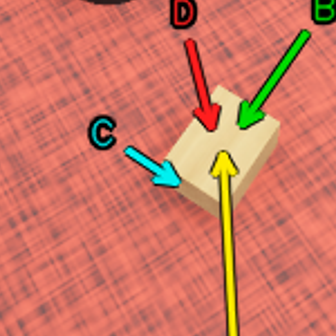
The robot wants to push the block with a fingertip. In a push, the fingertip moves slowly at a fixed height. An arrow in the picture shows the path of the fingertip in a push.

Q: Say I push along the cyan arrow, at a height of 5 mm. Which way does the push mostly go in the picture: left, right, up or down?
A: right

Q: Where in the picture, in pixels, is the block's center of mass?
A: [221, 153]

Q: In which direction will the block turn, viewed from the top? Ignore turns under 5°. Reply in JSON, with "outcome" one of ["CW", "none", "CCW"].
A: {"outcome": "CCW"}
